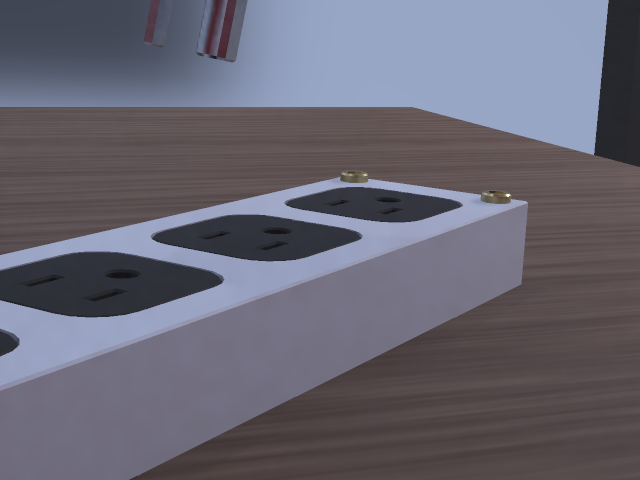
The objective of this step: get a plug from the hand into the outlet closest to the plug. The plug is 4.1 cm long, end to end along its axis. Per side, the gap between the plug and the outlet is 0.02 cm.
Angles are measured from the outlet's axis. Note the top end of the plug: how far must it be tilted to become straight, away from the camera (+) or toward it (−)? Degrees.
-4°
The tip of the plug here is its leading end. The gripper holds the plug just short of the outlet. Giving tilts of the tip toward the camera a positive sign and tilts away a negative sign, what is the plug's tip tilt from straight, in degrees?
+4°
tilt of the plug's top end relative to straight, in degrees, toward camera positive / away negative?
-4°
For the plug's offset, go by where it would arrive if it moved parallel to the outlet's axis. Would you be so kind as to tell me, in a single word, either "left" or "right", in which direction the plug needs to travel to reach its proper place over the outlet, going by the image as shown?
right
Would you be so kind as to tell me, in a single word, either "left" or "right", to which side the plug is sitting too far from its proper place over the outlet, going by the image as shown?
left
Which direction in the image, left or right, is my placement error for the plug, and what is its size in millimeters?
Left, 11.4 mm
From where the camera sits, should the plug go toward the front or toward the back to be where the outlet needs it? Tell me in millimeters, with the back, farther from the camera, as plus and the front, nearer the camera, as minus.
+9.8 mm
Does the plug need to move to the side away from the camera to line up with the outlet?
Yes
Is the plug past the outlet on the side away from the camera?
No
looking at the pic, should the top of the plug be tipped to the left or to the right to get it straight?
left
